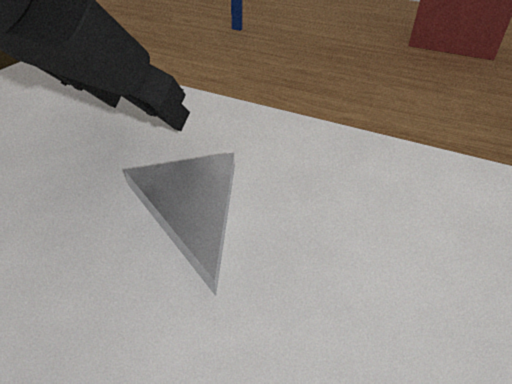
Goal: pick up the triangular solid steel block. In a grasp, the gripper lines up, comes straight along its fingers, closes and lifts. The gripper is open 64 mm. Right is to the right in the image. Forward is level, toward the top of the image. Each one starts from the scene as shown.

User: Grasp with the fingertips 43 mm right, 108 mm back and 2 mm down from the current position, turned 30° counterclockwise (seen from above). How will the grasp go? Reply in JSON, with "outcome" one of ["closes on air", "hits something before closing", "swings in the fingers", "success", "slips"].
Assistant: {"outcome": "slips"}

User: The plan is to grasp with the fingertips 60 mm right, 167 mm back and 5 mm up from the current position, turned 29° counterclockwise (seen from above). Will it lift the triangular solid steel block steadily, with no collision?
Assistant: No

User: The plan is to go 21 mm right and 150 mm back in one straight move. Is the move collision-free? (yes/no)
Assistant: no
